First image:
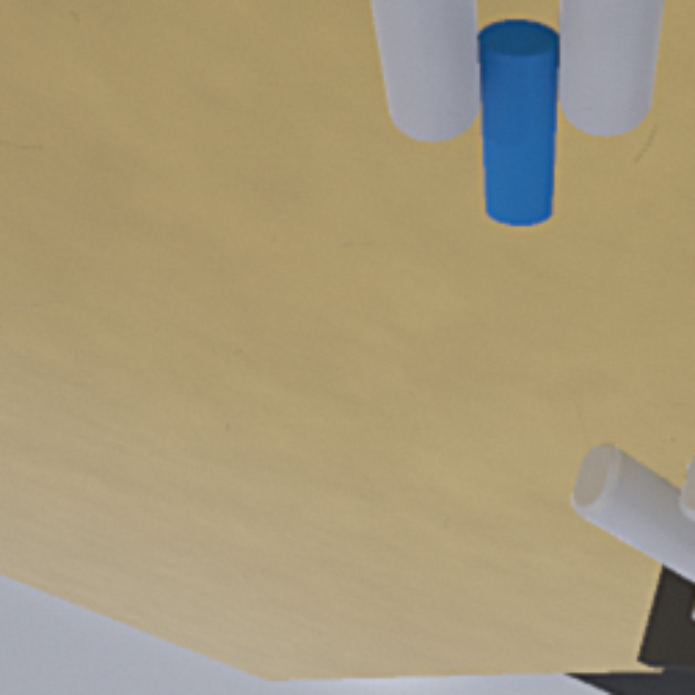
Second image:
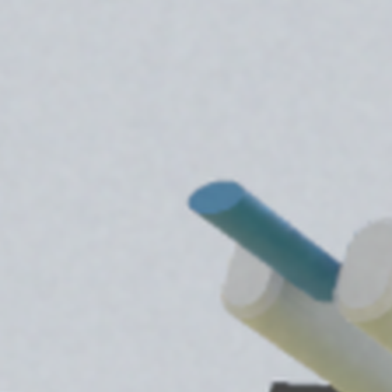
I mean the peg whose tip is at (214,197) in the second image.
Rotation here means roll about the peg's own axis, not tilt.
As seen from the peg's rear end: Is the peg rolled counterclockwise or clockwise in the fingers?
Clockwise
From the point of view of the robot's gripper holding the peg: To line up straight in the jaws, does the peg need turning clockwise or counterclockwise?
Counterclockwise
